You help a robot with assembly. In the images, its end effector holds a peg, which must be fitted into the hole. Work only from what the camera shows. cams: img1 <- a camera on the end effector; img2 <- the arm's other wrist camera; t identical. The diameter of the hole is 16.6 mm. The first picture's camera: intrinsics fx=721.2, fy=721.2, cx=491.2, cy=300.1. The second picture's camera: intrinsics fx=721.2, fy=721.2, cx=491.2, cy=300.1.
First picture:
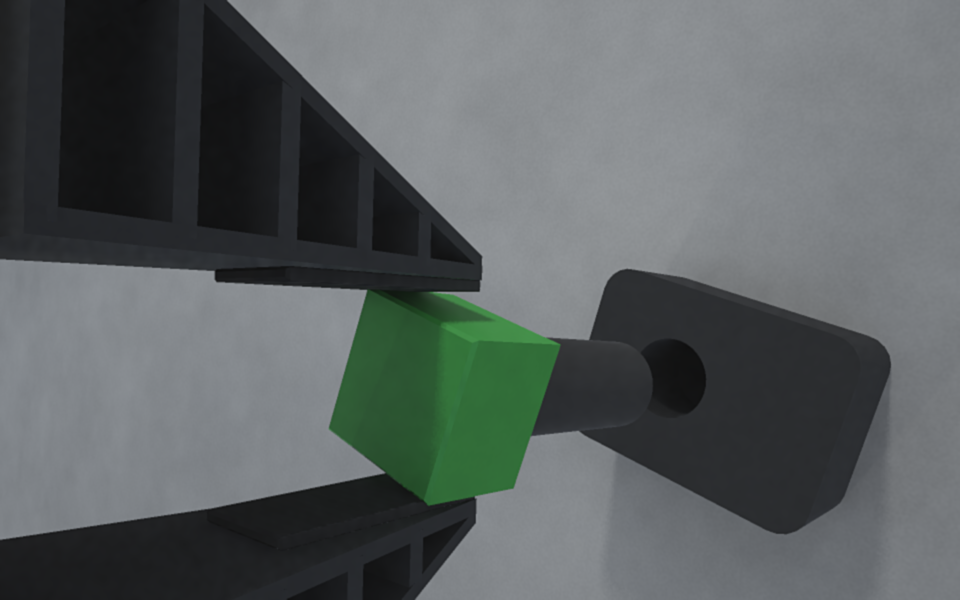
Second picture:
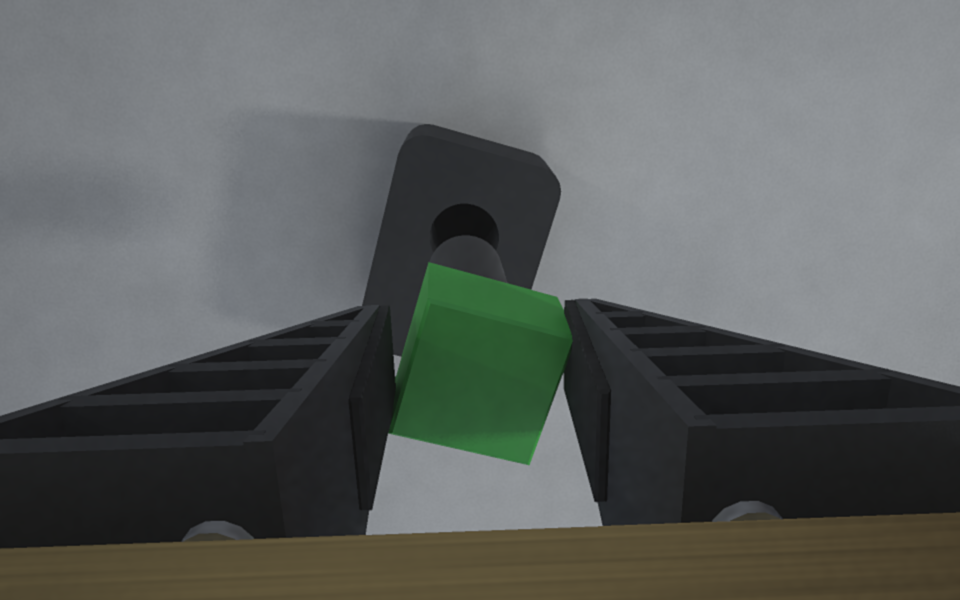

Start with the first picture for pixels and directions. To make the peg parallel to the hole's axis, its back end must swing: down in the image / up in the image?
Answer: down
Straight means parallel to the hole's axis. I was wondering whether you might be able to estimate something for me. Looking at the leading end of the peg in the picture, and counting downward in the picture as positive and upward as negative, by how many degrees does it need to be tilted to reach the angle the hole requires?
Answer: -2°
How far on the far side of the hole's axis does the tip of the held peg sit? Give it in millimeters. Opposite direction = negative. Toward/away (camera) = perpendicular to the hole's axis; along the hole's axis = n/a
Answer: -1
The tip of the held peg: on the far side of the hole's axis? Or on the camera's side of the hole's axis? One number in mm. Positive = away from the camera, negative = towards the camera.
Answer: -1
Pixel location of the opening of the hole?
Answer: (668, 378)
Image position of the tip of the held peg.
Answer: (614, 383)
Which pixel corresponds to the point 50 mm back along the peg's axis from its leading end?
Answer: (416, 388)
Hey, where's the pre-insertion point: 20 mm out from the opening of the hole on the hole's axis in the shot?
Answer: (619, 382)
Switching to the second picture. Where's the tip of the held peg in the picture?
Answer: (465, 271)
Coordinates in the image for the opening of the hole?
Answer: (464, 237)
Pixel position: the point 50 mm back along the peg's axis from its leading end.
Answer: (479, 375)
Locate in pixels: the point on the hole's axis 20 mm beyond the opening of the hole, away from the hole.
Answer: (465, 261)
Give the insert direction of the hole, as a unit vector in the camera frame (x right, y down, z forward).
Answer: [-0.04, -0.34, 0.94]
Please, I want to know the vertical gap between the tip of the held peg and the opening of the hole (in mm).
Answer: 24 mm
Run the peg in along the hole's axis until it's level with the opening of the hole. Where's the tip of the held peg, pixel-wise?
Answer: (464, 241)
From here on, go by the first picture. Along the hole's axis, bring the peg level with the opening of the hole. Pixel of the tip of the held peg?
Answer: (672, 378)
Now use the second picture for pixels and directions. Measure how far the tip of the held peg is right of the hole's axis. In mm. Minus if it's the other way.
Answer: 0
